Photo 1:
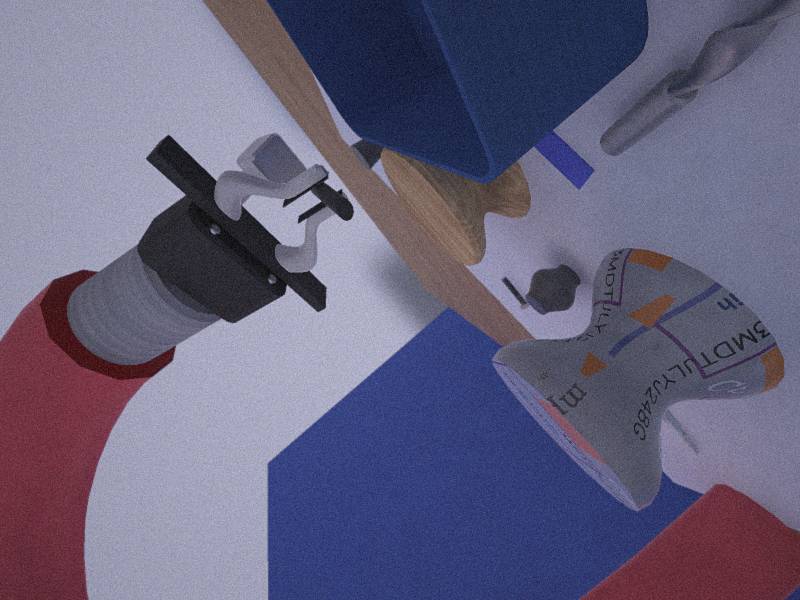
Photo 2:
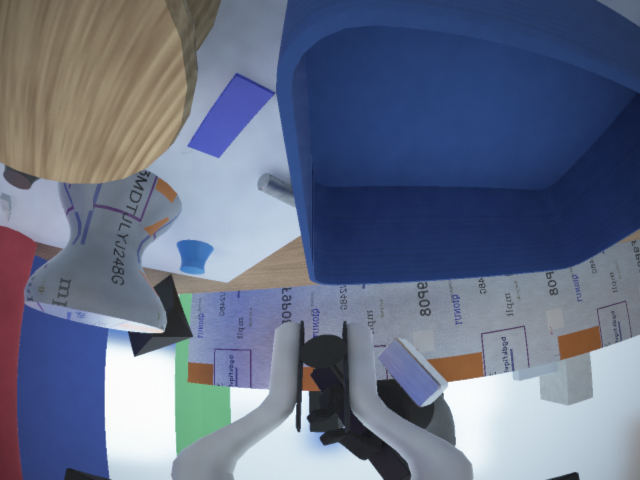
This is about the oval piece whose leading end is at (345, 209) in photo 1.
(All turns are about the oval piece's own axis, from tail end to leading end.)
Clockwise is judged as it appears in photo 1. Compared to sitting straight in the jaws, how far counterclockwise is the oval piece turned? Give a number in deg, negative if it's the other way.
-15.6
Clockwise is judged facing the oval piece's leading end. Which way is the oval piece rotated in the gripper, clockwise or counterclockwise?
clockwise
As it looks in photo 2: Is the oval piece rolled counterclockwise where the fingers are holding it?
yes
